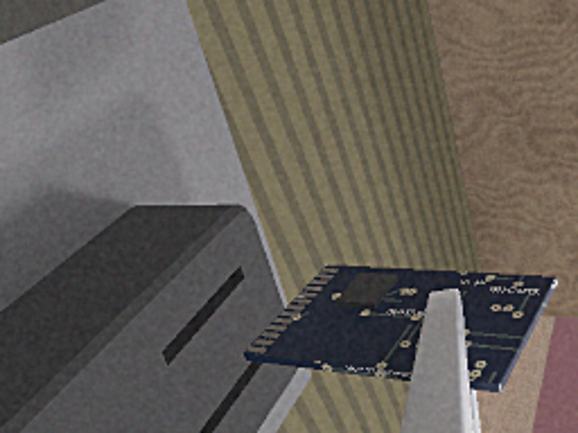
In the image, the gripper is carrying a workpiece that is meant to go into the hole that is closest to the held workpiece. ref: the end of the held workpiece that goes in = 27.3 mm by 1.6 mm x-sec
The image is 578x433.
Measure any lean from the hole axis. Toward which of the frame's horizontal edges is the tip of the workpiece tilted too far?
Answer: Toward the top edge
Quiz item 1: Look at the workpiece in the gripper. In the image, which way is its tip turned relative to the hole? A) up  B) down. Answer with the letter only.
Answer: A
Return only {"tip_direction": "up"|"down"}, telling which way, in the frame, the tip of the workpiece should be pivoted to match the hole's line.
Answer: {"tip_direction": "down"}
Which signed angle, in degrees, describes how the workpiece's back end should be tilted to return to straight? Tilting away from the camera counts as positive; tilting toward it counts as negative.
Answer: +8°
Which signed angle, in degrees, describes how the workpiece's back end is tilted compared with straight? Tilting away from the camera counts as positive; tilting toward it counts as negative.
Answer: -8°
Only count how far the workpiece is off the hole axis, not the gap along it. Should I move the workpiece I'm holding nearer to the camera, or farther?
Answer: I should move it farther.
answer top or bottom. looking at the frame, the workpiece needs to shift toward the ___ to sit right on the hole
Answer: bottom
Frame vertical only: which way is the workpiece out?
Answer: Toward the top
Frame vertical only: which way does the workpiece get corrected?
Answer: Toward the bottom
